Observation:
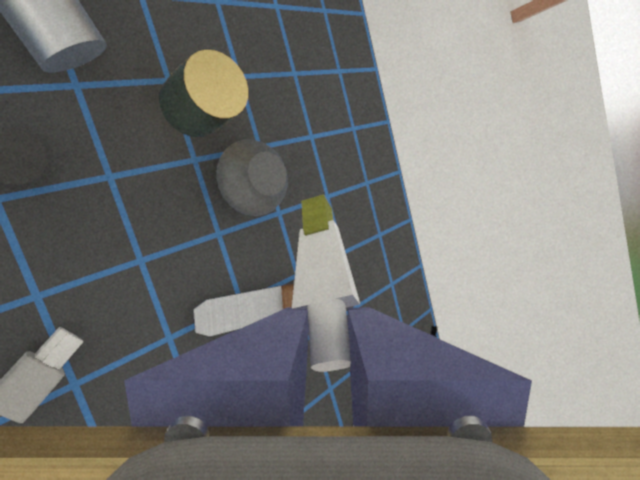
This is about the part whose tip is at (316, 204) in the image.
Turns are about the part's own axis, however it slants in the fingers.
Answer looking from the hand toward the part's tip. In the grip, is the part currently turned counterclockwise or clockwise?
counterclockwise
